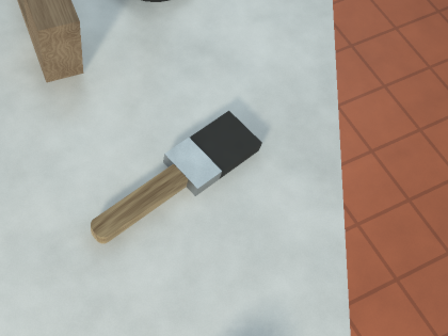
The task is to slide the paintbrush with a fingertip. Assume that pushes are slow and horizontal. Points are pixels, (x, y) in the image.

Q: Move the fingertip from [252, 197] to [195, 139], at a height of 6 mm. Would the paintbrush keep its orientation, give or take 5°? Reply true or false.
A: false
